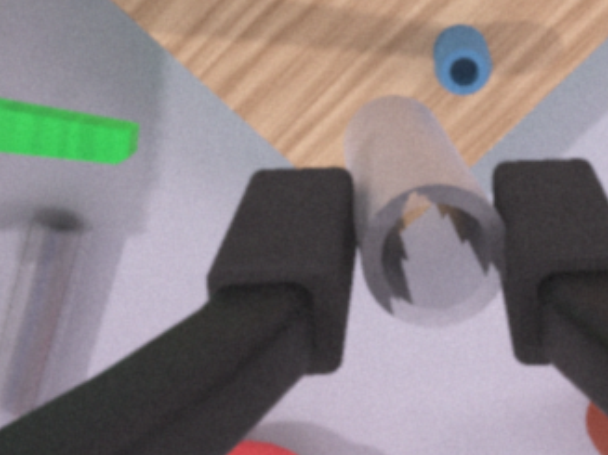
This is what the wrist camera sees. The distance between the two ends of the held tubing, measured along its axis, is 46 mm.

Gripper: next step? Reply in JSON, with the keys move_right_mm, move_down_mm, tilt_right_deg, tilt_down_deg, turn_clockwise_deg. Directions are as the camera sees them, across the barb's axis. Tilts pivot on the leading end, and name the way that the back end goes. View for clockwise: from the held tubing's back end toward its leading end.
{"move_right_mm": 9.3, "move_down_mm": -2.6, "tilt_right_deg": -5, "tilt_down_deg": 5, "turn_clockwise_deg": 0}
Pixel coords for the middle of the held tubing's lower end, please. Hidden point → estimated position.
(393, 144)
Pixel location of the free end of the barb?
(464, 72)
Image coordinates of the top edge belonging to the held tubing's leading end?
(392, 94)
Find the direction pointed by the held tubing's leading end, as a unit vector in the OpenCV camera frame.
[-0.15, -0.27, 0.95]
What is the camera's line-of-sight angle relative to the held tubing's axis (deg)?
12
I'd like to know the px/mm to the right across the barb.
7.2
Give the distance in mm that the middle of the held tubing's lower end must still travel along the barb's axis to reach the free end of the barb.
Unclear from nearly end-on: about 18 to 34 mm. A look from the side would settle it.
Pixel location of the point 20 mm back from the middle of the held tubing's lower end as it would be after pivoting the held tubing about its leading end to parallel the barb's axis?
(390, 200)
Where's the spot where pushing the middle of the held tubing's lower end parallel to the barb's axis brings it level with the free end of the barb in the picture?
(397, 91)
